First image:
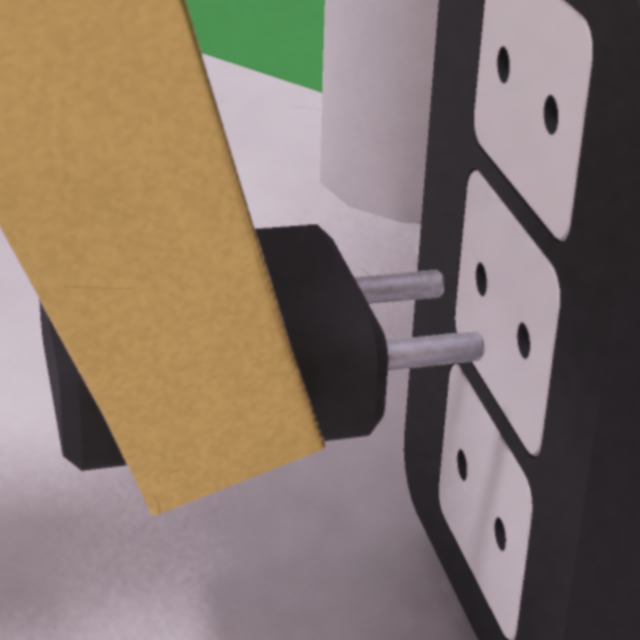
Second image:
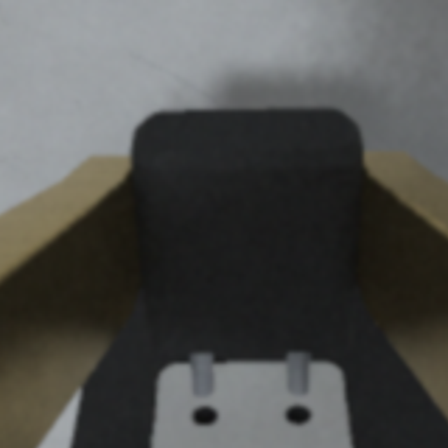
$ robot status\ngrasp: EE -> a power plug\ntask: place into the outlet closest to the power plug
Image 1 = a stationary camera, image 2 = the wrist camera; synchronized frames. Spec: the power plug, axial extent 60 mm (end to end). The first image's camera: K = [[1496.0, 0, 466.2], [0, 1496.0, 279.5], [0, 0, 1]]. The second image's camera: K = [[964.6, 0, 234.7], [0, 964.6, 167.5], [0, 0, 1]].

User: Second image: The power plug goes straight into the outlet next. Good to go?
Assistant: Yes. It's lined up and straight, so slide it straight in.
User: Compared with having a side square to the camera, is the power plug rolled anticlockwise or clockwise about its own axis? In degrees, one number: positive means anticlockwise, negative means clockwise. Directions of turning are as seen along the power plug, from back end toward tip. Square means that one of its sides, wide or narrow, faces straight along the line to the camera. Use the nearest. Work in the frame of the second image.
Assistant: 0
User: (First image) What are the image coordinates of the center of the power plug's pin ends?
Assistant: (460, 313)
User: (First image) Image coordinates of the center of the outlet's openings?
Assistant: (501, 308)
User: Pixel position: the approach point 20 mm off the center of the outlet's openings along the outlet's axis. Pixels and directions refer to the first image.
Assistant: (375, 320)
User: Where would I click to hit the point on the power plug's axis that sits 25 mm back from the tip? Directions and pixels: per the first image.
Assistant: (297, 329)
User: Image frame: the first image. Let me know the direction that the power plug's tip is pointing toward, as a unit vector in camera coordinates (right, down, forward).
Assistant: [0.94, -0.08, 0.32]
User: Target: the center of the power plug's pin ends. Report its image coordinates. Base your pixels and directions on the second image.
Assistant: (250, 391)
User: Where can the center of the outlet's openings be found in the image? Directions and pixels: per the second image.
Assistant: (251, 415)
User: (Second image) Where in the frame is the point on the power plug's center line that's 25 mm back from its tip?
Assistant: (249, 292)
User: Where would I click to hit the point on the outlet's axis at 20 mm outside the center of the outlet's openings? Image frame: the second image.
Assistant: (250, 341)
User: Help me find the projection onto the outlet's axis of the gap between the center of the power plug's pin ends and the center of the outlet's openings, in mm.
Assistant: 7
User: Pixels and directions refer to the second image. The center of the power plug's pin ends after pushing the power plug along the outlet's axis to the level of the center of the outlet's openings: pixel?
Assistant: (251, 415)
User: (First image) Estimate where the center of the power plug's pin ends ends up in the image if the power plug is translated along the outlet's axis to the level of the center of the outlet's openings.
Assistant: (501, 309)
